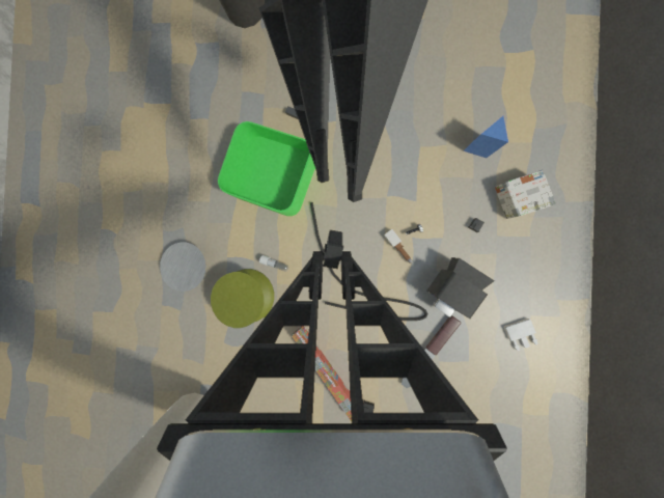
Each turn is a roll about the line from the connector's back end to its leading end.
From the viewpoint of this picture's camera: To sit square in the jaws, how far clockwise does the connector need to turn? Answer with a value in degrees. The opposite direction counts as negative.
-11
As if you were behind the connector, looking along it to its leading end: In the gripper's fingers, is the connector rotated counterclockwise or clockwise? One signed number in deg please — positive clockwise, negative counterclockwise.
11
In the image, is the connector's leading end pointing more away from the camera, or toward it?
Away
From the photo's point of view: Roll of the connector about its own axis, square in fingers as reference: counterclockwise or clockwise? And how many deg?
Clockwise, 11°
